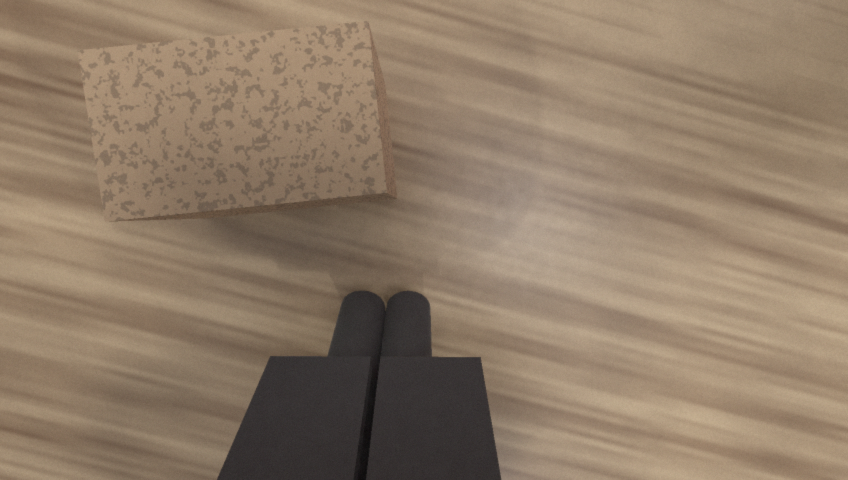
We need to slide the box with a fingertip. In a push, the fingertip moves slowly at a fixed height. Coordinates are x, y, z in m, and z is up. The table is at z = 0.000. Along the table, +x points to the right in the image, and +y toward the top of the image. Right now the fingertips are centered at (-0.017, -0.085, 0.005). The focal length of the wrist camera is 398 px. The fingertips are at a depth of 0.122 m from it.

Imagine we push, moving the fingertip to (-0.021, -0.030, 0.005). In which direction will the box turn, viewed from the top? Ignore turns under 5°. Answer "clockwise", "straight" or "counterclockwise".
counterclockwise
